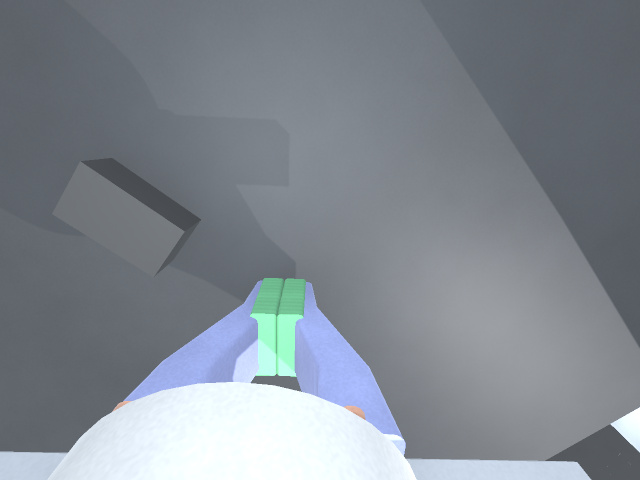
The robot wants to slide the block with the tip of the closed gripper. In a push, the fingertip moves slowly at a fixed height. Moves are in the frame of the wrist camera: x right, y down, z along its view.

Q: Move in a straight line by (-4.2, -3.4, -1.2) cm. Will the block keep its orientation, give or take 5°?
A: No.
